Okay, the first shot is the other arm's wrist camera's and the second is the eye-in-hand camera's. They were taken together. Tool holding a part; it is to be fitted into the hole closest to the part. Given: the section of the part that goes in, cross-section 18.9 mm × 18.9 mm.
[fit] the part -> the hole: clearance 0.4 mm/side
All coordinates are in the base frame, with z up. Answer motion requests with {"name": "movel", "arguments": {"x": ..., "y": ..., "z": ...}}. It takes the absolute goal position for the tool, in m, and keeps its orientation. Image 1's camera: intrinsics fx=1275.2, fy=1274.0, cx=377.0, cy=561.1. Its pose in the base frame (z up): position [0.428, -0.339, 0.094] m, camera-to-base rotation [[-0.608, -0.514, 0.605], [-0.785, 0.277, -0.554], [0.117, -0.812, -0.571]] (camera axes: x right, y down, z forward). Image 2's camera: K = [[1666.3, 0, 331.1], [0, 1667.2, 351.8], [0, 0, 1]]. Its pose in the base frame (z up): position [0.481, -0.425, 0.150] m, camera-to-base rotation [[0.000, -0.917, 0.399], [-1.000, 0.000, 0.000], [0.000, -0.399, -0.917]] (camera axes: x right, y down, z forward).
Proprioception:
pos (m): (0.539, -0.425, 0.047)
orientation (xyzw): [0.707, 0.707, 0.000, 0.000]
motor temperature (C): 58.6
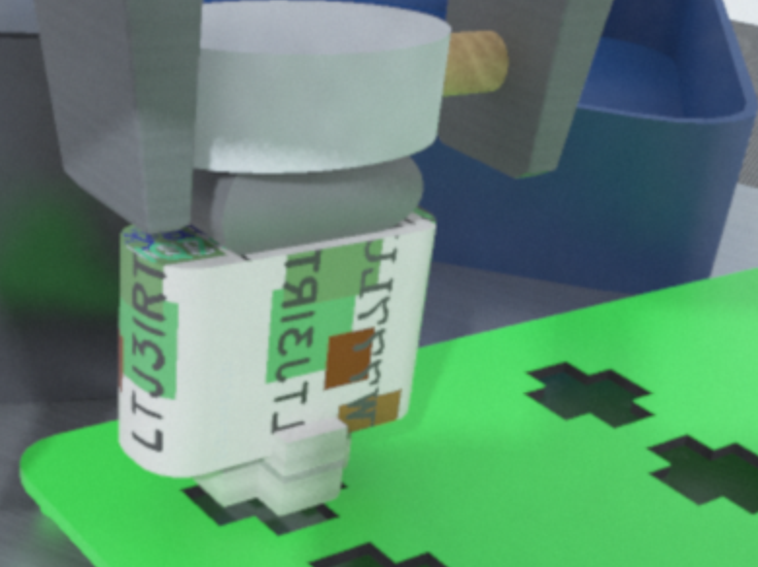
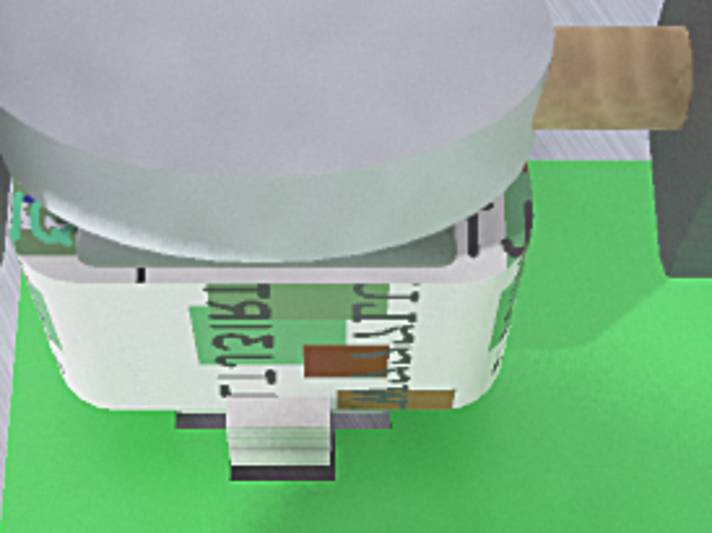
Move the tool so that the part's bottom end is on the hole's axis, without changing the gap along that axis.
{"name": "movel", "arguments": {"x": 0.539, "y": -0.425, "z": 0.047}}
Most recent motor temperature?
58.6 C
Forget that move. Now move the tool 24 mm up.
{"name": "movel", "arguments": {"x": 0.539, "y": -0.425, "z": 0.071}}
